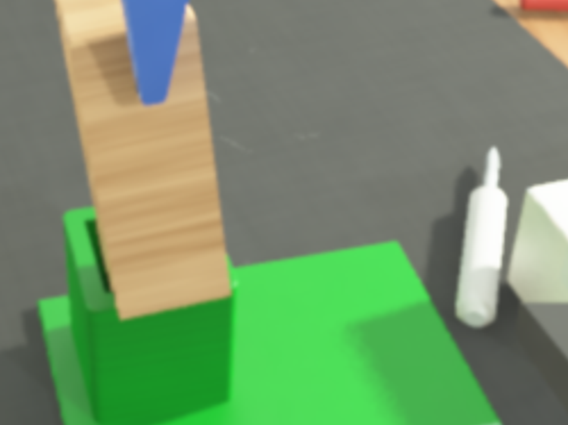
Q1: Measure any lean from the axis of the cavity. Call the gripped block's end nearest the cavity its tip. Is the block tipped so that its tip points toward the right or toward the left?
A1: Its tip points toward the right.
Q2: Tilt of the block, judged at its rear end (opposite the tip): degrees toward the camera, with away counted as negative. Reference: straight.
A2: -5°
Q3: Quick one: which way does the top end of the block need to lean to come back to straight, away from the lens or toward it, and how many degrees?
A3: Toward the lens, 5°
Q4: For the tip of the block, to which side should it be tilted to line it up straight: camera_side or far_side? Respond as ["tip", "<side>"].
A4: ["tip", "far_side"]
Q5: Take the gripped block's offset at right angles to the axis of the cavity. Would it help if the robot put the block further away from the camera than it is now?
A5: Yes
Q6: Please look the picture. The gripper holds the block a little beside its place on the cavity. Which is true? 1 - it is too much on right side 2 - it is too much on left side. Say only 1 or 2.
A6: 1
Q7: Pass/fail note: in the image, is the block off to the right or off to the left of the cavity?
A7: Off to the right
